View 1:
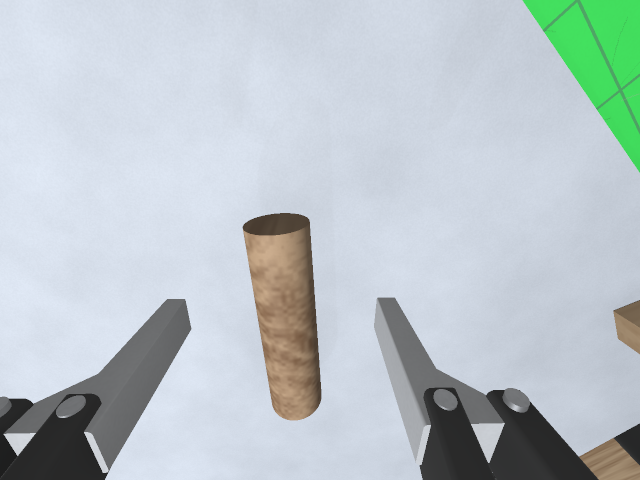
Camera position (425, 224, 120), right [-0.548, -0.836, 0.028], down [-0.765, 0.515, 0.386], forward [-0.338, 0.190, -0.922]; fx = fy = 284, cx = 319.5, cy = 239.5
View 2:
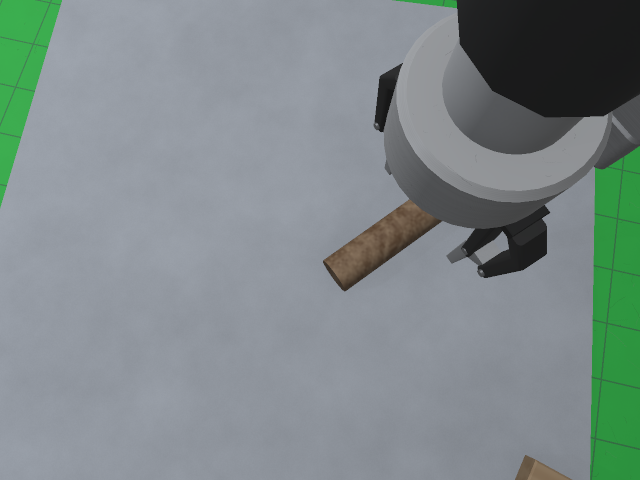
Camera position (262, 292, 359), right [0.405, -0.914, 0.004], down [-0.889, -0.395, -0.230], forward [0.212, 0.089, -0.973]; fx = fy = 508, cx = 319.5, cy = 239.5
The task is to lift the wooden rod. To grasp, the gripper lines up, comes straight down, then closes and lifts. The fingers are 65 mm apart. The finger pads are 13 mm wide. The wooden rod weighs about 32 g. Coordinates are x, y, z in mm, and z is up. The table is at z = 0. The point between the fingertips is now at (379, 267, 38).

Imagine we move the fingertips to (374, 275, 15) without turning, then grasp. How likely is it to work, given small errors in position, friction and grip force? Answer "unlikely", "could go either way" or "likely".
likely

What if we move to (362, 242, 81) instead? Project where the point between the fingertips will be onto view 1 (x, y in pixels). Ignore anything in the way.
(404, 439)

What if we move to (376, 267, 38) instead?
(288, 319)

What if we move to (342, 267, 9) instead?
(333, 327)
